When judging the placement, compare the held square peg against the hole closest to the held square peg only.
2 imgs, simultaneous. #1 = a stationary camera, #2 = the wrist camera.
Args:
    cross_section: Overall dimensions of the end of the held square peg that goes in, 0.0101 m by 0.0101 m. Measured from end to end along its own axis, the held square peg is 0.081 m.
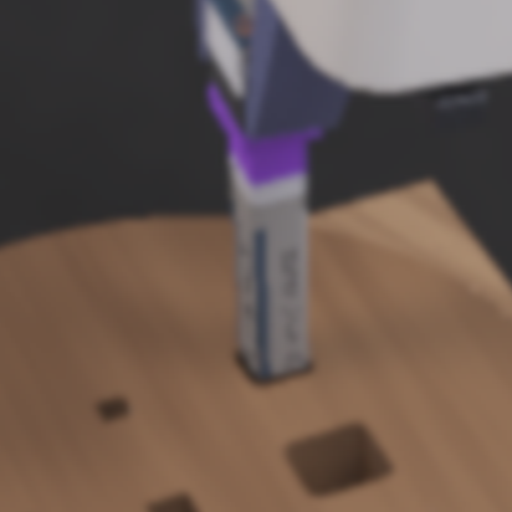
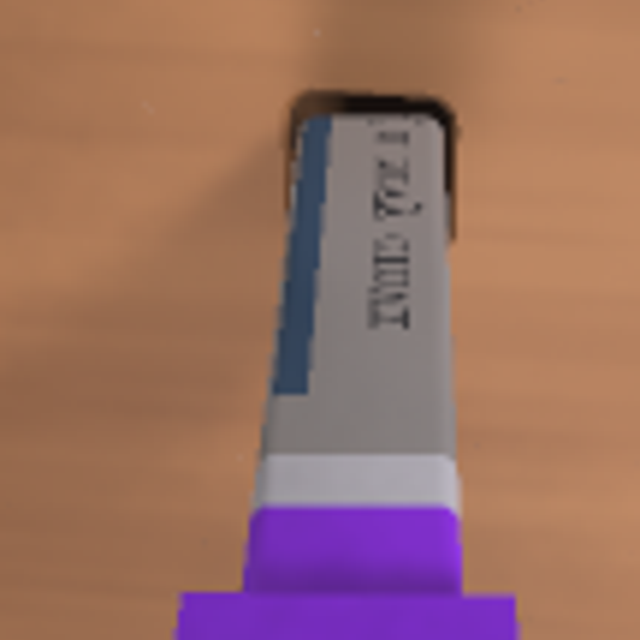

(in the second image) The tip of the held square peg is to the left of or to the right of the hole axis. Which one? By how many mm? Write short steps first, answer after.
Tip at [371, 186], hole at [369, 175]
Gap along the axis ≈ 1.9 mm
Pushed straight in, it lands at [375, 174]
Its miss has a component of 4.6 px right
Scale that way ≈ 13.95 px/mm
Offset = 4.6 / 13.95 = 0.3 mm
=> Right, 0.3 mm
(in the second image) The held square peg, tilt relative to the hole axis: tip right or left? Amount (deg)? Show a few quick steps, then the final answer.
Tip at [371, 186]
50 mm back along its center line: [354, 625]
If it were straight, that would be at [219, 626]
The difference has a component of 126.5 px right
At about 20.73 px/mm, that's 126.5 / 20.73 = 6.1 mm
Its back end leans asin(6.1 / 50) = 7° that way, so its tip points left
=> Left, 7°
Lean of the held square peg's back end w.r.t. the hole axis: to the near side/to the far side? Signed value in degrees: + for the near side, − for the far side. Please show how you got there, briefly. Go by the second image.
If it were straight, the held square peg would be seen about 26° from end-on
It's seen about 24° from end-on
Its back end leans 26 - 24 = 2° to the near side, so its tip points to the far side
=> 2
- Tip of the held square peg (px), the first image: [274, 353]
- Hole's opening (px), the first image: [273, 360]
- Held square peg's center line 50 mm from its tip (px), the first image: [267, 149]
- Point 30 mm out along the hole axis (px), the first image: [260, 228]
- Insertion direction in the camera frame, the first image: [-0.02, 0.74, 0.68]
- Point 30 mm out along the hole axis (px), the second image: [293, 392]
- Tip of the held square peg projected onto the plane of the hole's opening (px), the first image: [274, 361]
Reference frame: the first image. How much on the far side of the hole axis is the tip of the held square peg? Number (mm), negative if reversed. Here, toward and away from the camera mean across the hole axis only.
-0.3
